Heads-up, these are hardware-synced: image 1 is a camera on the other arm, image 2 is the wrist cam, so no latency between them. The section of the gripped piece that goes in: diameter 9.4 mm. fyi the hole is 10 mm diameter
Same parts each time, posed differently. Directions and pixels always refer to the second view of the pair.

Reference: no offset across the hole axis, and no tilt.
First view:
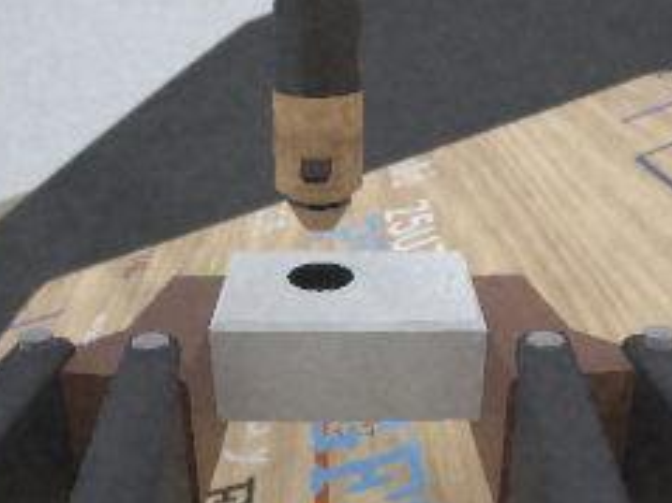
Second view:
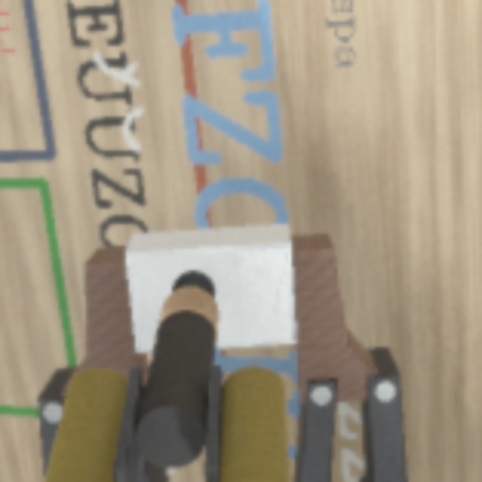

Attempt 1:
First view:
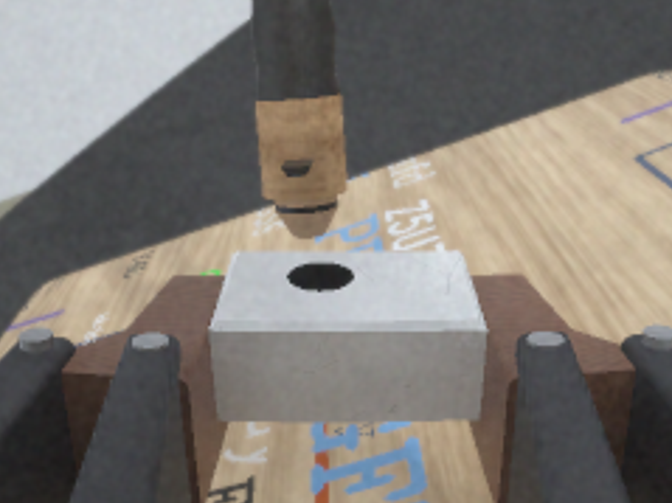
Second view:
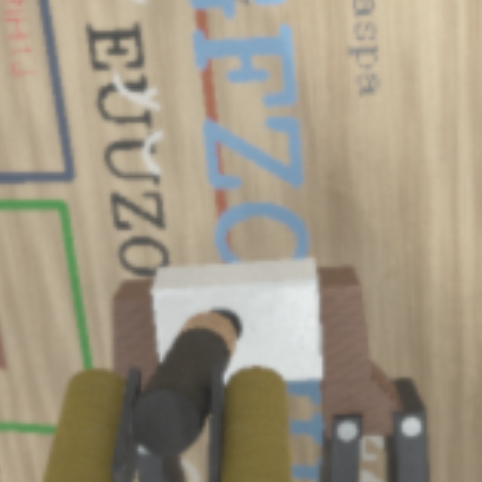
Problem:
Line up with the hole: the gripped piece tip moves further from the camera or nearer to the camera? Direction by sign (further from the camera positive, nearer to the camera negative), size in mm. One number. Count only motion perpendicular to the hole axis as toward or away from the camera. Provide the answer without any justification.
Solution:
1.3
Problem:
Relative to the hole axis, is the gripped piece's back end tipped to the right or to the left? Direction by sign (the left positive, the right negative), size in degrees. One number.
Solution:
5.4
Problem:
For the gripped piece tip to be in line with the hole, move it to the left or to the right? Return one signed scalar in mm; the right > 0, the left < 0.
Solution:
1.9
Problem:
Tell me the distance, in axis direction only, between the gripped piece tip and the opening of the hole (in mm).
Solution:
6.2

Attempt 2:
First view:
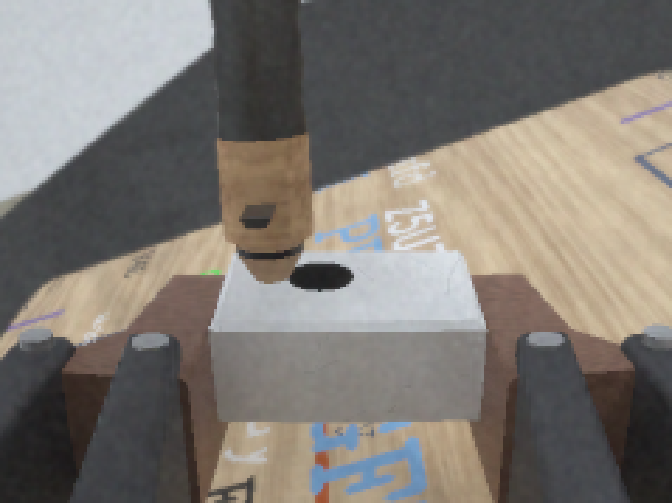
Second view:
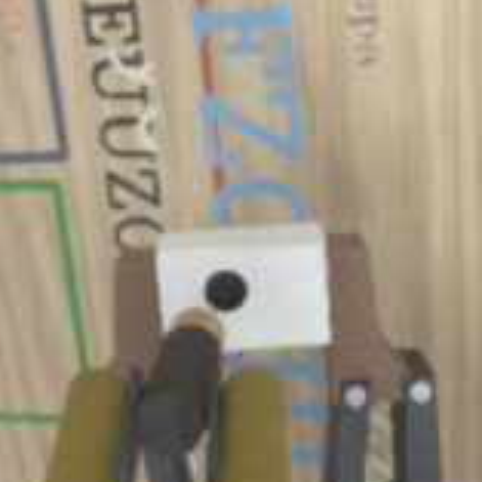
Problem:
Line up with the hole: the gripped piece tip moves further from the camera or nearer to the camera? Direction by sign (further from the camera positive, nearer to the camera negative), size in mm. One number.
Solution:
-7.6
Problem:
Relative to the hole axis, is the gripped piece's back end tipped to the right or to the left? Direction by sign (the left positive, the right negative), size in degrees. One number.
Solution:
3.2
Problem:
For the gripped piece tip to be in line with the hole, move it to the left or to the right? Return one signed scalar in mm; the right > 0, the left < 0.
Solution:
5.7
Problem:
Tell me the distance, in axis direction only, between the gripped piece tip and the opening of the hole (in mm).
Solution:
3.2
